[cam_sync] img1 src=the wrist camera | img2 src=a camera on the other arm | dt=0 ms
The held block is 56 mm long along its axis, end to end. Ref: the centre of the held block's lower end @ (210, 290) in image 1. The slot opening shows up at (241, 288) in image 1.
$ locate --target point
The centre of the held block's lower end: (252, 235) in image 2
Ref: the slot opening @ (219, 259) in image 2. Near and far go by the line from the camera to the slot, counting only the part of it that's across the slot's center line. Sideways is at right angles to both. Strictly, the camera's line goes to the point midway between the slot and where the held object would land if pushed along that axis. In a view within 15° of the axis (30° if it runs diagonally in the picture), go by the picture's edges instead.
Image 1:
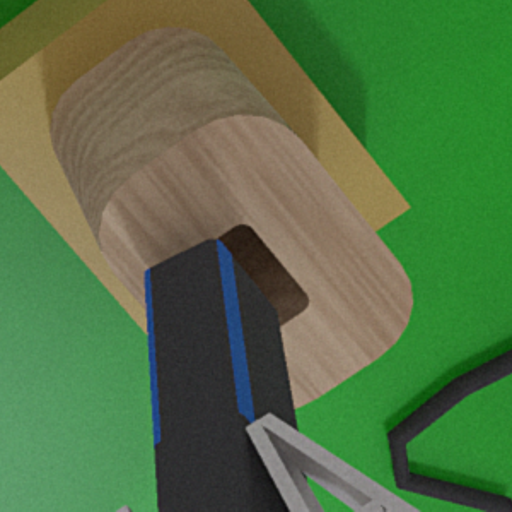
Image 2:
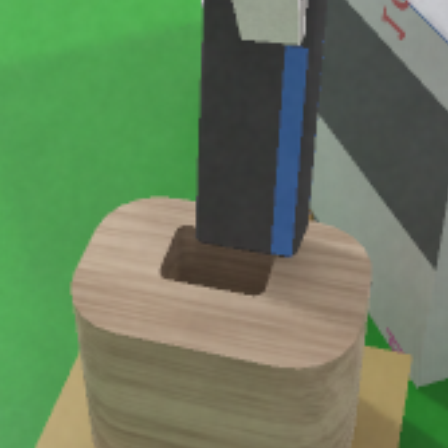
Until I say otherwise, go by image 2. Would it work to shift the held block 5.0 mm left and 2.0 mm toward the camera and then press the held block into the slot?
Not yet. Tilt the held block's rear end 3 deg left and 15 deg toward the camera, pivoting on its tip. Then make that move, and guide it straight in.
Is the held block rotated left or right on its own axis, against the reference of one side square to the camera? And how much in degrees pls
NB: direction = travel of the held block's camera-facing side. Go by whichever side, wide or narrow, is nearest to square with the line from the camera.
Left, 12 deg
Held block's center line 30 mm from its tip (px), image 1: (229, 454)
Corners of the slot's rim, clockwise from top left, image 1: (168, 272), (244, 219), (314, 303), (238, 355)
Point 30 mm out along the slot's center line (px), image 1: (322, 415)
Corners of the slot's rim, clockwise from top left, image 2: (178, 223), (280, 241), (262, 297), (156, 277)
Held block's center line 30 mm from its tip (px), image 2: (263, 49)
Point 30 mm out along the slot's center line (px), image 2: (216, 101)
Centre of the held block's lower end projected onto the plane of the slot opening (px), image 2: (251, 250)
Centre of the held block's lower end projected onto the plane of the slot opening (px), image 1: (203, 279)
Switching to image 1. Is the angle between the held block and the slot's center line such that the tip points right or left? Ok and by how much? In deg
Right, 15 deg
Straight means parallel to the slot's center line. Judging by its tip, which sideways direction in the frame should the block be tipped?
Left
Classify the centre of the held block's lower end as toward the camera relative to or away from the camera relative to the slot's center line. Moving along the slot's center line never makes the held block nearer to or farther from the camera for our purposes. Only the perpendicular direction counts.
Toward
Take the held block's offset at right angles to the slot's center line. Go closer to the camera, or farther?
Farther.
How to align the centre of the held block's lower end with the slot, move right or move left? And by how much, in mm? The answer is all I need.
Right, 3.7 mm
